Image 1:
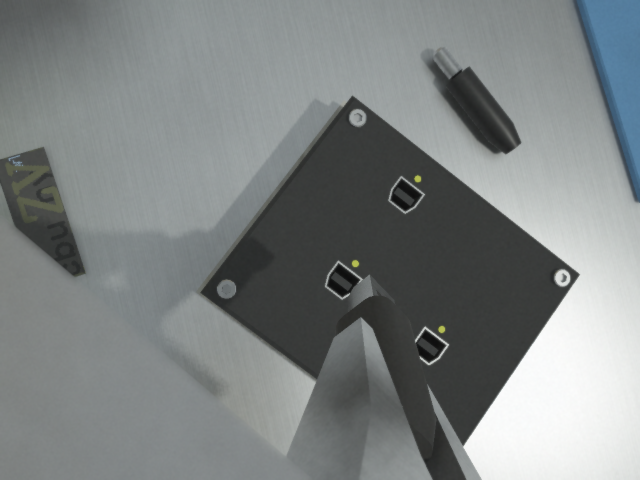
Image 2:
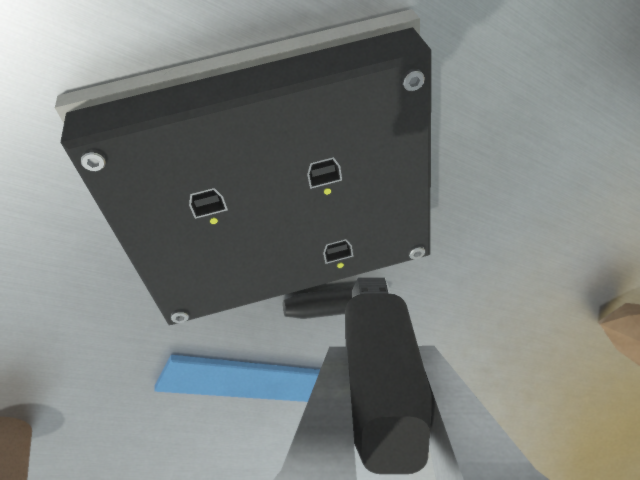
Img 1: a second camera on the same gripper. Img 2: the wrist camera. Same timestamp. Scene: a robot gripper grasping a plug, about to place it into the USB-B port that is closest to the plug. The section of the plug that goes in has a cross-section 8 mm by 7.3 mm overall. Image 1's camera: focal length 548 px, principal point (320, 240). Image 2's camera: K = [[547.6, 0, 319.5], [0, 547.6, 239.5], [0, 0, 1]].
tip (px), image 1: (368, 297)
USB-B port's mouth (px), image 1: (342, 281)
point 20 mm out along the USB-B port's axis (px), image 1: (354, 283)
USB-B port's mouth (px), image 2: (324, 172)
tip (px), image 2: (371, 292)
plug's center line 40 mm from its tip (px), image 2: (391, 423)
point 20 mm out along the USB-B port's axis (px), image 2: (342, 221)
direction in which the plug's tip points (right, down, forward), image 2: [0.01, -0.38, 0.93]
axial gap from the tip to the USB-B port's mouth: 45.5 mm
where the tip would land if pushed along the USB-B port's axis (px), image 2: (322, 164)
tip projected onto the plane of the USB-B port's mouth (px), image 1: (336, 289)
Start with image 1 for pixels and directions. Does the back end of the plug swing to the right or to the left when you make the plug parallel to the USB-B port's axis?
right
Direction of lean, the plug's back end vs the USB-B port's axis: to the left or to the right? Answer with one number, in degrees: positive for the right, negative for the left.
-7
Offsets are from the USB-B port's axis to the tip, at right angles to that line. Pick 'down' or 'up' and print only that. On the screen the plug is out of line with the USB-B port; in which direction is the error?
down
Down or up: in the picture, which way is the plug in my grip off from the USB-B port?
down
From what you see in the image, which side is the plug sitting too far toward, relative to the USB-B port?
The left
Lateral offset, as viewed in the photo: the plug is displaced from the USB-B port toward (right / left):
Left
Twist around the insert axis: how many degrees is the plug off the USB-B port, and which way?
10°, clockwise
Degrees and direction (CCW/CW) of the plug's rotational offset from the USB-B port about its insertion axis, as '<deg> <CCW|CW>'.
10 CW
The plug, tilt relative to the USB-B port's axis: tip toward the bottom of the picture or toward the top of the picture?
up
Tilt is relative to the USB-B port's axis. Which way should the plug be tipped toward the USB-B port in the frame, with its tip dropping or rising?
dropping
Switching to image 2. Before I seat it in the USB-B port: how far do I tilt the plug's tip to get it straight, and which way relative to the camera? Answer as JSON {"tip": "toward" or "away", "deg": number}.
{"tip": "toward", "deg": 26}
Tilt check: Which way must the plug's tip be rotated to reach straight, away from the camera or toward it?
The tip must be rotated 26° toward the camera.
